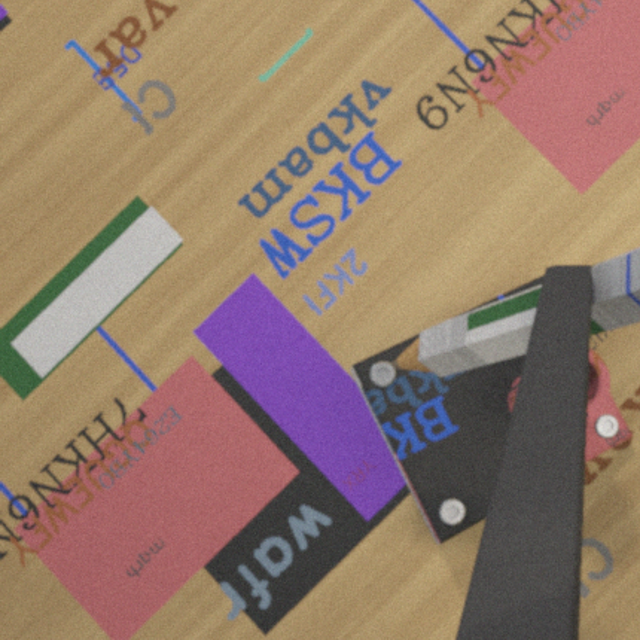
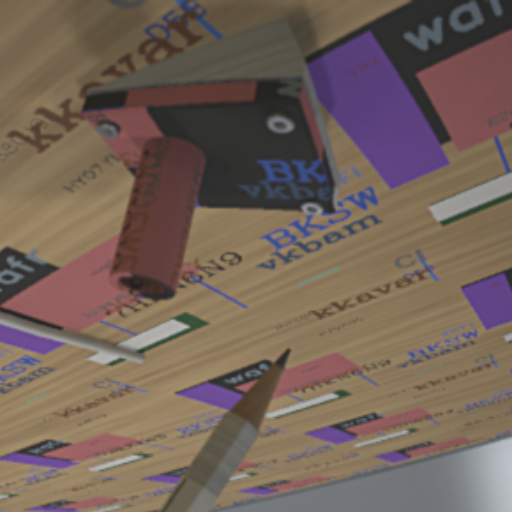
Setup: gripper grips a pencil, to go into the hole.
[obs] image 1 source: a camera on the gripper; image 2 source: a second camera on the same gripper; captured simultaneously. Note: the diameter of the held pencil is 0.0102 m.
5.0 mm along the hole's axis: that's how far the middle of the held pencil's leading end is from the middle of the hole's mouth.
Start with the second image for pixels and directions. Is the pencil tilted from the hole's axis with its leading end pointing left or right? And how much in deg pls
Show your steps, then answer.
Leading end at (289, 349)
30 mm back along its center line: (222, 453)
If it were straight, that would be at (263, 472)
The difference has a component of 44.7 px left
At about 4.27 px/mm, that's 44.7 / 4.27 = 10.5 mm
Its rear end leans asin(10.5 / 30) = 20° that way, so its leading end points right
Answer: Right, 20°
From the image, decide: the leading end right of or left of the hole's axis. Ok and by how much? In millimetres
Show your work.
Leading end at (289, 349), hole at (141, 287)
Gap along the axis ≈ 5.0 mm
Pushed straight in, it lands at (292, 329)
Its miss has a component of 157.5 px right
Scale that way ≈ 4.2 px/mm
Offset = 157.5 / 4.2 = 37.5 mm
Answer: Right, 37.5 mm
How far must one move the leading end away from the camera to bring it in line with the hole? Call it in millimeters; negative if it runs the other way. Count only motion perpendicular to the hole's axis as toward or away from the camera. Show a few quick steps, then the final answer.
The second image: leading end at (289, 349), hole at (141, 287)
The first image: leading end at (393, 365), hole at (574, 381)
Let g be the gap along the axis, d the offset away from the second image's camera, and s the offset to the right in the second image
s ≈ 37.5 mm
In the second image it looks 5.1 mm out along the axis: 0.95 g + 0.32 d - 0.04 s = 5.1
In the first image it looks -20.7 mm across the axis (down is positive): -0.91 d - 0.4 s = -20.7
Solving: g = 4.8 mm, d = 6.3 mm
Answer: -6.3
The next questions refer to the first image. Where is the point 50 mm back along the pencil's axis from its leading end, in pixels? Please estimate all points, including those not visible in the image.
(522, 322)
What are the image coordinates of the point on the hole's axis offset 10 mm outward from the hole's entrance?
(585, 375)
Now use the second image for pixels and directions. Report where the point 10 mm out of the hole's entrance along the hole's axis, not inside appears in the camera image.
(131, 326)
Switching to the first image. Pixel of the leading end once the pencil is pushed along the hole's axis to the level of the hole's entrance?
(392, 368)
